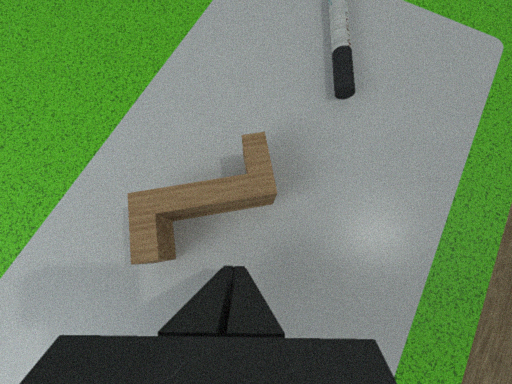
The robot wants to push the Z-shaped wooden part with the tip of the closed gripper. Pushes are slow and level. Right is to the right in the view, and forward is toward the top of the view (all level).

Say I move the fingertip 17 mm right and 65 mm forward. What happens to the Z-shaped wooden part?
It slides, and turns counterclockwise by about 20° (seen from above).

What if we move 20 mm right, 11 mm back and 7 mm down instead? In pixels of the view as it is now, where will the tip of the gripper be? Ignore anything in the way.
(267, 295)

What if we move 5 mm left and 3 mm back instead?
(224, 283)
